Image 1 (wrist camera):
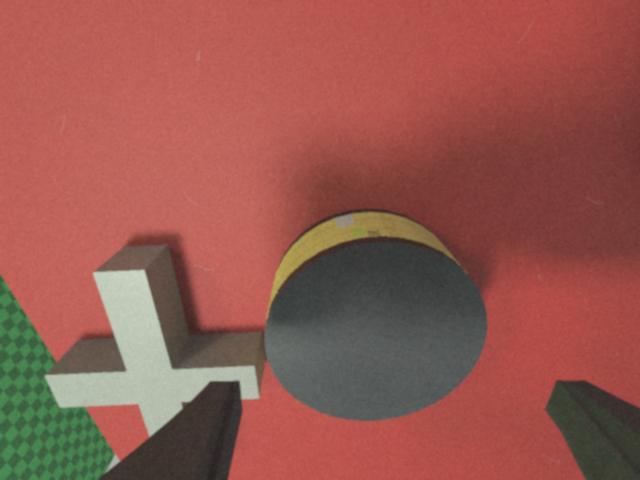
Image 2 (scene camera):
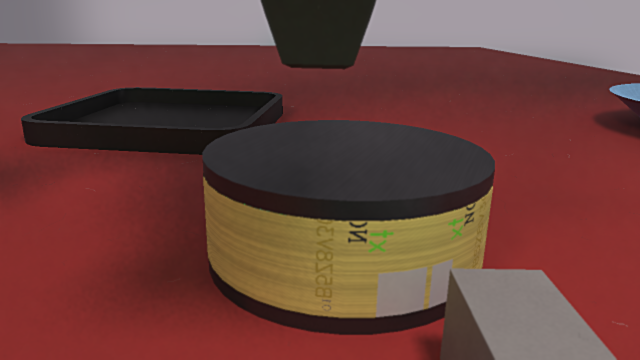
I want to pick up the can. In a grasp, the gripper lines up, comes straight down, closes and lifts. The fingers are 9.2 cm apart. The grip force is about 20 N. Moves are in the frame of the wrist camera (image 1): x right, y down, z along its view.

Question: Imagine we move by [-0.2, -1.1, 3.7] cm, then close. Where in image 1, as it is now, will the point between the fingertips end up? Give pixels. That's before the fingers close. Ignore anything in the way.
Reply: [372, 326]

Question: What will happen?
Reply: It's held firmly, and lifts cleanly.

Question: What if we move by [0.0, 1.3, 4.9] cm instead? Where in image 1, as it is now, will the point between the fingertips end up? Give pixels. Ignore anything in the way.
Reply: [372, 374]

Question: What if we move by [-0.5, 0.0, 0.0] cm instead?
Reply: [382, 394]

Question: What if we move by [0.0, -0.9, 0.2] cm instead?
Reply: [397, 363]
